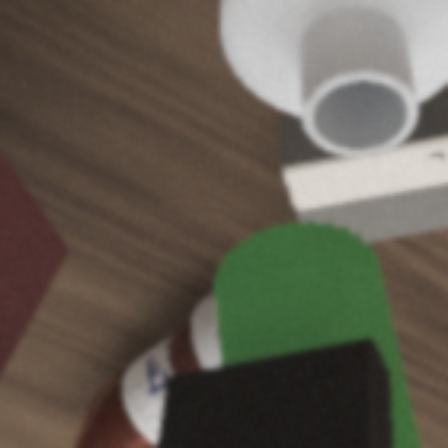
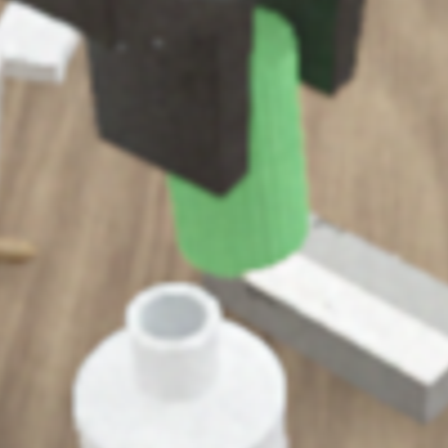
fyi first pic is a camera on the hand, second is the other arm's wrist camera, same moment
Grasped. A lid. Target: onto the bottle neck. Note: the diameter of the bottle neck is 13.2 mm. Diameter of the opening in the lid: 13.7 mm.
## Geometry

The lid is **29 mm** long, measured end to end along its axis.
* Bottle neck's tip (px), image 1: (360, 116)
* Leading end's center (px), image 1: (297, 279)
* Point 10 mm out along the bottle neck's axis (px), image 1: (367, 180)
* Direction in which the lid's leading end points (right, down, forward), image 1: [-0.13, -0.66, 0.74]
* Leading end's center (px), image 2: (243, 233)
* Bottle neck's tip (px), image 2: (172, 316)
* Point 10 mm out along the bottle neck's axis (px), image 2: (168, 265)
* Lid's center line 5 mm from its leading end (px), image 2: (239, 203)
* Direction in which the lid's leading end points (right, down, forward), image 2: [0.11, 0.68, 0.72]
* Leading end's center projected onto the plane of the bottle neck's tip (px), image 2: (246, 324)
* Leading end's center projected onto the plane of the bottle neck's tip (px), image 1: (291, 165)
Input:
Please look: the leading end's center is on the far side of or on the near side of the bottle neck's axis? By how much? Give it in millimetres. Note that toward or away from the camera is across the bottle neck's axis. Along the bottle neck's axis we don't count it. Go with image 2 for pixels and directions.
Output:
Near side, 3 mm
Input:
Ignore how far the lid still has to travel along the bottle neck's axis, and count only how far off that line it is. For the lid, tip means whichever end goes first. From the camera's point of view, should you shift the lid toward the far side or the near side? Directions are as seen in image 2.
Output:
The far side
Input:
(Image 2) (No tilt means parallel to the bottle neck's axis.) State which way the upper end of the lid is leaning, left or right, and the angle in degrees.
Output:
Left, 4.2 degrees
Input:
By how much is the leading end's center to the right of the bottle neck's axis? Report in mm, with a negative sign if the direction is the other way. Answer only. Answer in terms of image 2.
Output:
11
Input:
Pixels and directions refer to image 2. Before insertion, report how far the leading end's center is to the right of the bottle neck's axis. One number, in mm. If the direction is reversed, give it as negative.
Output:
11
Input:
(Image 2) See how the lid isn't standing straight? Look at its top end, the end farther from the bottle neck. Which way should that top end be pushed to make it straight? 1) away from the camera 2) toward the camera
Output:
2
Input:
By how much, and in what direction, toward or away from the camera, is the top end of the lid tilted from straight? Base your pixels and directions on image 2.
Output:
2.8° away from the camera
